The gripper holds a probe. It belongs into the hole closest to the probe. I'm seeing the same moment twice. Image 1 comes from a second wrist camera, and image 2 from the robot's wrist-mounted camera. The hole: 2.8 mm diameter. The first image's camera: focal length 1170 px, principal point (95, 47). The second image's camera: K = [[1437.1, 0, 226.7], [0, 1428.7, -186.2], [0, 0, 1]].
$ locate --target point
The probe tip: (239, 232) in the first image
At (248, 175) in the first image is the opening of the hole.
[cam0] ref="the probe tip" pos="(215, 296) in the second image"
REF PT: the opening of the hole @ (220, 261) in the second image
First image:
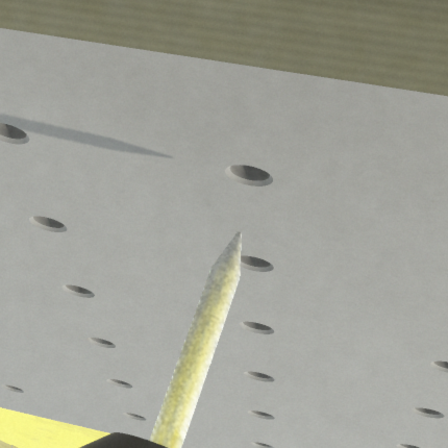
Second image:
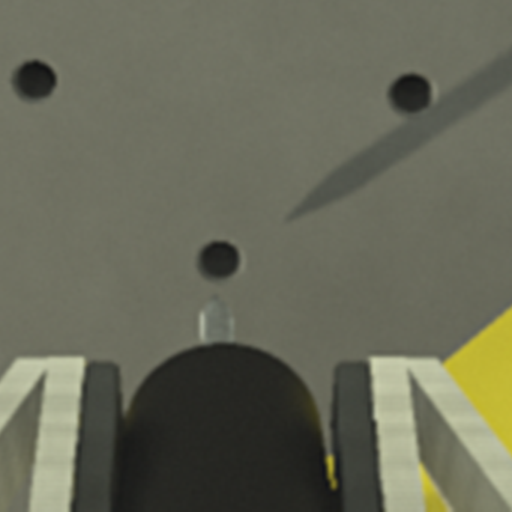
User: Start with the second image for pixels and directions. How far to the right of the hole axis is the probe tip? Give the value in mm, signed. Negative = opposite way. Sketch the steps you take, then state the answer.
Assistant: Tip at (215, 296), hole at (220, 261)
Gap along the axis ≈ 4.3 mm
Pushed straight in, it lands at (220, 264)
Its miss has a component of 0.6 px to the right
Scale that way ≈ 14.5 px/mm
Offset = 0.6 / 14.5 = 0.0 mm
Answer: 0.0
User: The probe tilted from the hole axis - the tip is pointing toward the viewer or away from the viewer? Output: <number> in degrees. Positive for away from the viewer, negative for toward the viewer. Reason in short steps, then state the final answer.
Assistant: Tip at (215, 296)
20 mm back along its center line: (223, 462)
If it were straight, that would be at (187, 491)
The difference has a component of 33.1 px toward the viewer
At about 16.99 px/mm, that's 33.1 / 16.99 = 1.9 mm
Its back end leans asin(1.9 / 20) = 5° that way, so its tip points away from the viewer
Answer: 5
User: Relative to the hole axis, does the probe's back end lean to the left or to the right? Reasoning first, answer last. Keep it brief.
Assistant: Tip at (215, 296)
20 mm back along its center line: (223, 462)
If it were straight, that would be at (187, 491)
The difference has a component of 31.8 px to the right
At about 19.14 px/mm, that's 31.8 / 19.14 = 1.7 mm
Its back end leans asin(1.7 / 20) = 5° that way, so its tip points to the left
Answer: right
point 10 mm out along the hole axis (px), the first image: (221, 312)
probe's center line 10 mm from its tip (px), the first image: (191, 370)
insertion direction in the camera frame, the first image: [0.24, -0.85, 0.46]
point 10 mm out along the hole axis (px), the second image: (208, 339)
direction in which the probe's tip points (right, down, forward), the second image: [-0.03, -0.10, 0.99]
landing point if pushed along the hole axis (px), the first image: (251, 175)
